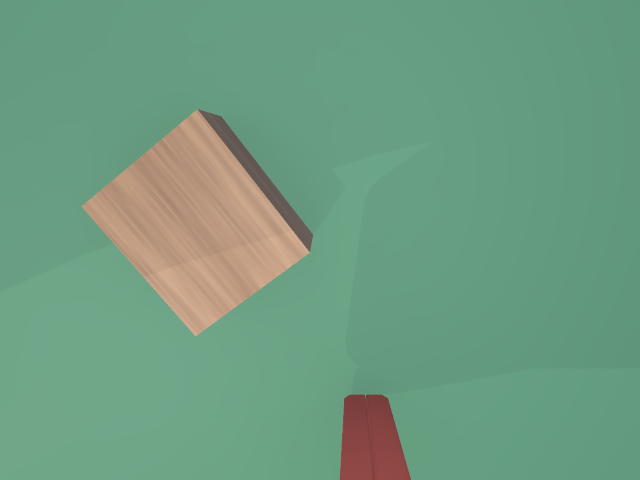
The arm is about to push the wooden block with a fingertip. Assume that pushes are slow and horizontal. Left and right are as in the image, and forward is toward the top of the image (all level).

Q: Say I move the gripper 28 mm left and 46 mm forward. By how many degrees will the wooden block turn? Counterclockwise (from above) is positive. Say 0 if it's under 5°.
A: 7
